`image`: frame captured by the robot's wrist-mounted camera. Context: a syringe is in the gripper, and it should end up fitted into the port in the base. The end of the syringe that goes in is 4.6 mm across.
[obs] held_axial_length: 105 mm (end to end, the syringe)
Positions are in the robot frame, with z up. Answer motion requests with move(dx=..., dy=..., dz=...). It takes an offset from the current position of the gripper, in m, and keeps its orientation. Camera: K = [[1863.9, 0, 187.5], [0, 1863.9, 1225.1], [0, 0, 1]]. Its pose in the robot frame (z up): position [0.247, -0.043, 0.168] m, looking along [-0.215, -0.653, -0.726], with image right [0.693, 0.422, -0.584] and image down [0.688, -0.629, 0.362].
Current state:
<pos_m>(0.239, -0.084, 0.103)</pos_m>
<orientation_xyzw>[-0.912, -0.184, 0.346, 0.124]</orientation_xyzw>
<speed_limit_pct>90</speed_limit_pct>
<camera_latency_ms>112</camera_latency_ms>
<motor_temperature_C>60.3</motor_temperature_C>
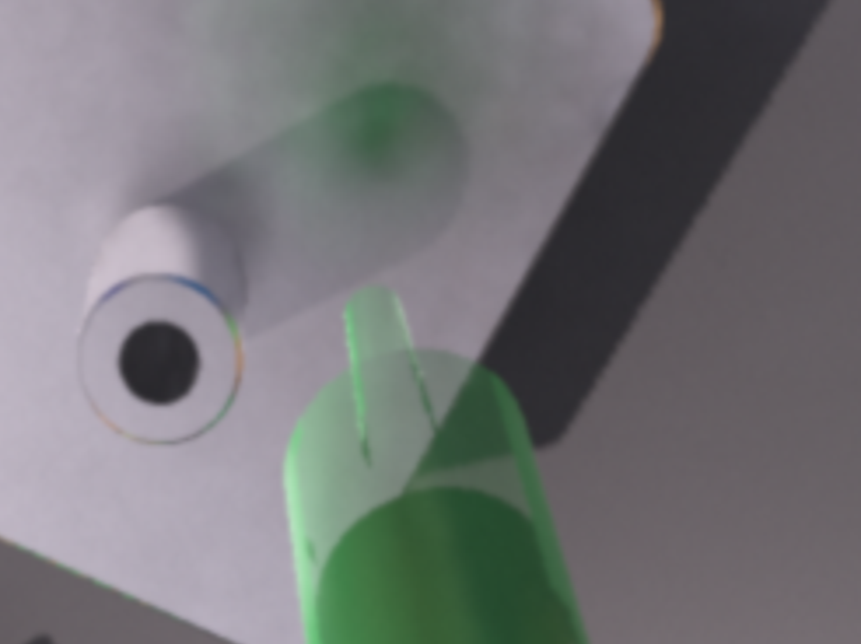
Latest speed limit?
90%

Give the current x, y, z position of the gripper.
(0.239, -0.084, 0.103)

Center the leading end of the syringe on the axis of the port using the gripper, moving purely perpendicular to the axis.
move(dx=-0.009, dy=-0.009, dz=0.007)
